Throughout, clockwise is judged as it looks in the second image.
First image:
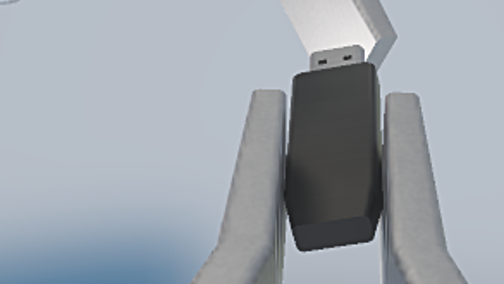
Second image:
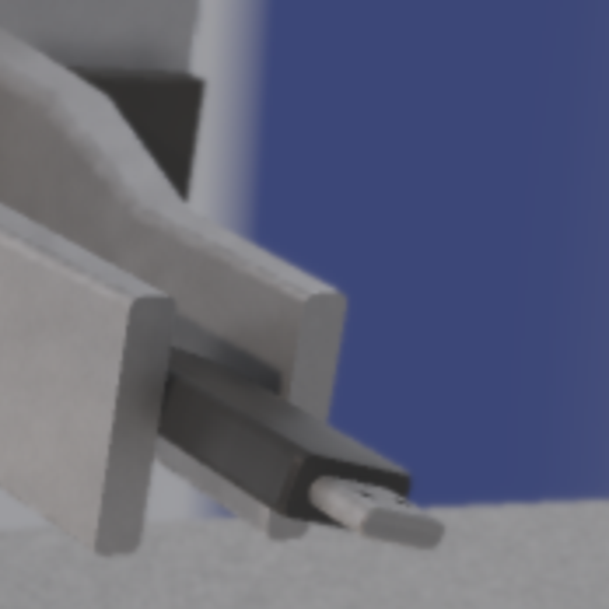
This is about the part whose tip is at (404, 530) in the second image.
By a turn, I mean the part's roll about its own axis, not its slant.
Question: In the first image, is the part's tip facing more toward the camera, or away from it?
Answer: Away
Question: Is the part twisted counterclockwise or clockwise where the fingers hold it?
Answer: Clockwise
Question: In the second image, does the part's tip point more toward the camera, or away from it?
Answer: Toward
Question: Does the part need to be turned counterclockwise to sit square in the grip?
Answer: Yes
